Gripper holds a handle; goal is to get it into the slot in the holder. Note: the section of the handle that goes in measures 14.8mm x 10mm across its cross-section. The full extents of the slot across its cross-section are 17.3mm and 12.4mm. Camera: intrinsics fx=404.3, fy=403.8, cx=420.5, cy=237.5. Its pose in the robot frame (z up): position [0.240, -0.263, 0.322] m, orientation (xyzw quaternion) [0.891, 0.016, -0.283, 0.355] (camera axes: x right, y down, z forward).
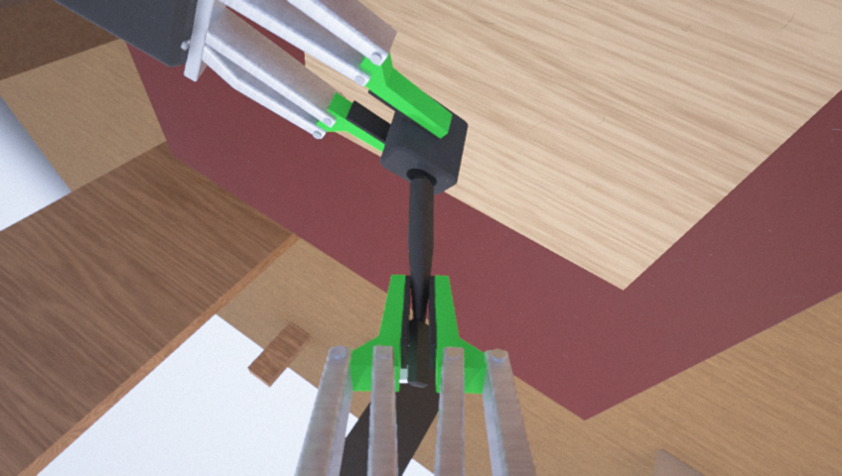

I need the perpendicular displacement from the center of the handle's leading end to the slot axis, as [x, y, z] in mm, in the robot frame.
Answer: [-2.5, -4.0, -0.8]
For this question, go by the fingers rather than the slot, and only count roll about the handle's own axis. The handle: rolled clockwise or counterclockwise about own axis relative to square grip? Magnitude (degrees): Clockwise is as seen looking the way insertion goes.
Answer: Counterclockwise, 26°
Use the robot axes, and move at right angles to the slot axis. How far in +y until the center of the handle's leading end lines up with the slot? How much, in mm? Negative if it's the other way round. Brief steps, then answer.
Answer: Move right ≈ -0.4 mm, along [0.85, -0.36, -0.37]
Move away from the camera ≈ 4.8 mm, along [-0.46, -0.87, -0.20]
y: -0.4 × -0.36 + 4.8 × -0.87 = -4.0 mm
=> -4.0
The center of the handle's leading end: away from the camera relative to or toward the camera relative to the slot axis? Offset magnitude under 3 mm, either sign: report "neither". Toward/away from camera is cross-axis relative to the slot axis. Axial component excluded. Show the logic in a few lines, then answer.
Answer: Leading end at (422, 179), slot at (421, 178)
Gap along the axis ≈ 4.3 mm
Pushed straight in, it lands at (423, 173)
Its miss has a component of 5.3 px toward the camera
Scale that way ≈ 1.12 px/mm
Offset = 5.3 / 1.12 = 4.7 mm
=> Toward
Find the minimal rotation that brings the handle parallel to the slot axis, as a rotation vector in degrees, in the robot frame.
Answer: [-4, -9, -2]
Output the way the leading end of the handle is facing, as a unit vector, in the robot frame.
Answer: [-0.41, 0.39, -0.83]
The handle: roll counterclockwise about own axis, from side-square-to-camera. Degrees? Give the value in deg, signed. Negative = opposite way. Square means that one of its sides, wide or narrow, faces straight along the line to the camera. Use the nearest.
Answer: 26
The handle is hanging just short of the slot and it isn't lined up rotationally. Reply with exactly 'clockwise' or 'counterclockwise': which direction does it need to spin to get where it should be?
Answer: counterclockwise
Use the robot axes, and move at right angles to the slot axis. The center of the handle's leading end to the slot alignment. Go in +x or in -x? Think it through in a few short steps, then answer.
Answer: Move right ≈ -0.4 mm, along [0.85, -0.36, -0.37]
Move away from the camera ≈ 4.8 mm, along [-0.46, -0.87, -0.20]
x: -0.4 × 0.85 + 4.8 × -0.46 = -2.5 mm
=> -x
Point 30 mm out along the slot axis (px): (409, 228)
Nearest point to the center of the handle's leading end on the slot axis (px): (420, 184)
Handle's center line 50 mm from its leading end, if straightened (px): (400, 271)
